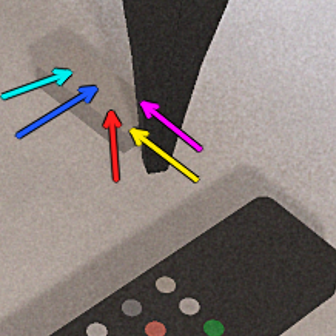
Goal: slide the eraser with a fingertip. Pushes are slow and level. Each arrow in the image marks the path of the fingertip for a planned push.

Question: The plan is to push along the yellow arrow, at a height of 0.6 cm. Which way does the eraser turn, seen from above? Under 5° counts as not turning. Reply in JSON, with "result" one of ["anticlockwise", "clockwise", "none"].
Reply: {"result": "none"}
